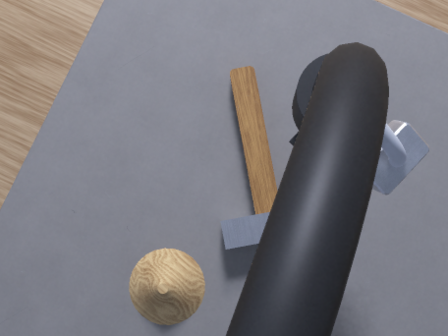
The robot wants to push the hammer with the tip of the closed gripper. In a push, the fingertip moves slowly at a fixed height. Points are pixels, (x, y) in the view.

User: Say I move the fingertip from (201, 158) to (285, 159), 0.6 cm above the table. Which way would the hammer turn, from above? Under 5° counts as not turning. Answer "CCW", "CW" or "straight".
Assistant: CW
